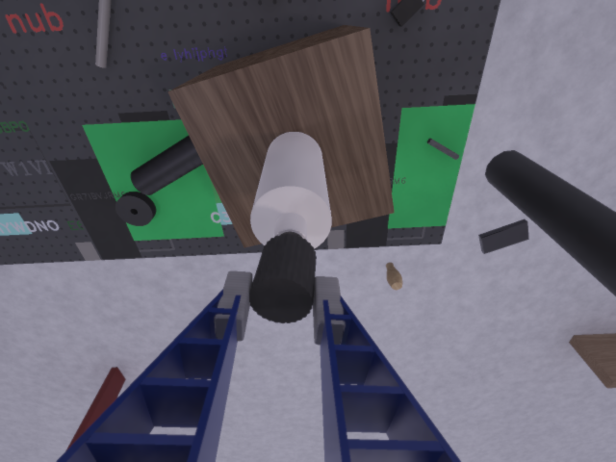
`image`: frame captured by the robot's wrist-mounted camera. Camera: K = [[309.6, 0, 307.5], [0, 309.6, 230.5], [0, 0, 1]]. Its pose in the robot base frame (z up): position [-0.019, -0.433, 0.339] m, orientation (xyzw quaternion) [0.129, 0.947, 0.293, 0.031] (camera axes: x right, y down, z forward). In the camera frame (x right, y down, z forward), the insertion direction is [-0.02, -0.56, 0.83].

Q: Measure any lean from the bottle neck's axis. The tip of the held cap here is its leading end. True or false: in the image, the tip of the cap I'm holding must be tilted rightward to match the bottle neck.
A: False

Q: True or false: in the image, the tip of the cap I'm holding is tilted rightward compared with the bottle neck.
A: True

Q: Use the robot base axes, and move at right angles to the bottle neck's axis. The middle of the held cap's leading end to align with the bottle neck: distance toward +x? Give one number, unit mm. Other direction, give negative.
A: 0.0

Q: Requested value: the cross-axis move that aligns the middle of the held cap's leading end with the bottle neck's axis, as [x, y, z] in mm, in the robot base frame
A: [0.0, 0.2, 0.0]

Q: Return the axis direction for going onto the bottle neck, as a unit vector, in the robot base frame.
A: [0.00, 0.00, -1.00]
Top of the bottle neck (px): x=290, y=243
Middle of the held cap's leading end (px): x=289, y=256
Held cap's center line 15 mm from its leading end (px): x=284, y=280
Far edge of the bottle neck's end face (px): x=289, y=256
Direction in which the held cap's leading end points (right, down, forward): [0.07, -0.56, 0.83]
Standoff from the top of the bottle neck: 9.3 mm
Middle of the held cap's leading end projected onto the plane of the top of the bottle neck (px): x=290, y=242
